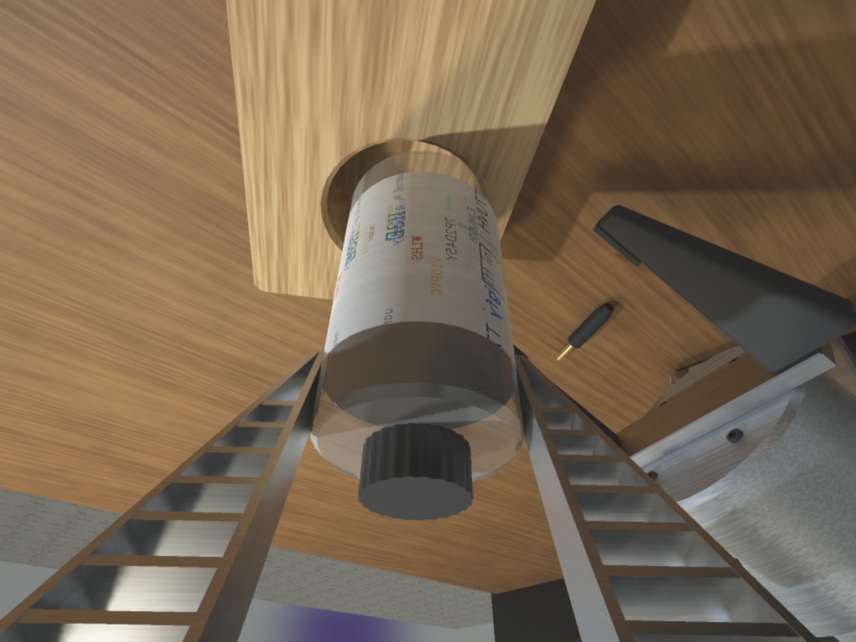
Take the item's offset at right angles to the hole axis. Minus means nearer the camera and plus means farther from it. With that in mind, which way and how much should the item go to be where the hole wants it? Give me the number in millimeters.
+7 mm
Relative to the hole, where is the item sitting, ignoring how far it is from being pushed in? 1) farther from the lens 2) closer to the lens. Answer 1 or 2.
2
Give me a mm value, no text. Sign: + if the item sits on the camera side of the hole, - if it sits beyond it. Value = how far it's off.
7
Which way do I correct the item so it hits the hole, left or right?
left
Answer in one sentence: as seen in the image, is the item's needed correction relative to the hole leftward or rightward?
Its needed correction is leftward.
